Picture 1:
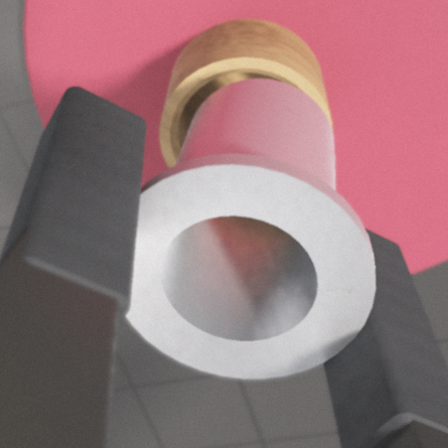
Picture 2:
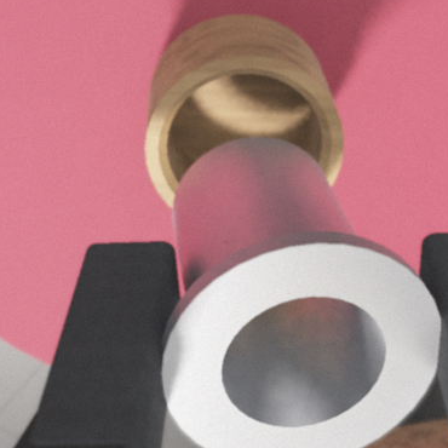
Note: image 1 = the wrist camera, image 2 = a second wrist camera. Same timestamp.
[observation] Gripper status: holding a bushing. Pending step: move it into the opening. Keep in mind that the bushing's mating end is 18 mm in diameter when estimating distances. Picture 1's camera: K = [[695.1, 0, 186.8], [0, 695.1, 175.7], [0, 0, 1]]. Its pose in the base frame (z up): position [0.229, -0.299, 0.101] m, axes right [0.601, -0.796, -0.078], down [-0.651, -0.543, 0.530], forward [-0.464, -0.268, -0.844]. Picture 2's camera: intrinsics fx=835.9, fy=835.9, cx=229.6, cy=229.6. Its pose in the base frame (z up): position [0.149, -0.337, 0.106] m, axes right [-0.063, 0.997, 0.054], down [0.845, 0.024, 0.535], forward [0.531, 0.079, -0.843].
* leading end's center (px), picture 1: (259, 146)
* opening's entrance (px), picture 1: (245, 138)
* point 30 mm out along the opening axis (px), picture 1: (242, 284)
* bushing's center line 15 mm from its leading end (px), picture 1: (249, 211)
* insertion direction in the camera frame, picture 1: [0.08, -0.53, 0.84]
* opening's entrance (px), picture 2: (245, 151)
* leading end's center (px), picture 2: (251, 209)
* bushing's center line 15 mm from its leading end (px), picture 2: (277, 285)
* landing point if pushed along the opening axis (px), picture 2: (247, 177)
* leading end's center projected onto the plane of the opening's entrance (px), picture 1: (259, 118)
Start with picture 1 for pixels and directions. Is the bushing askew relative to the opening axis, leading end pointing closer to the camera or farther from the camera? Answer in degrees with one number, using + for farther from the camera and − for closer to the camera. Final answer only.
2
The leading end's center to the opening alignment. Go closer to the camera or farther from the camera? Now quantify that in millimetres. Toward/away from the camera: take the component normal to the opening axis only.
3.0 mm farther
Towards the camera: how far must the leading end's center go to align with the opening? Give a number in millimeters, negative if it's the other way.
-3.0
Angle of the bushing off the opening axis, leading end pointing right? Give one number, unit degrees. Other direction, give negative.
5
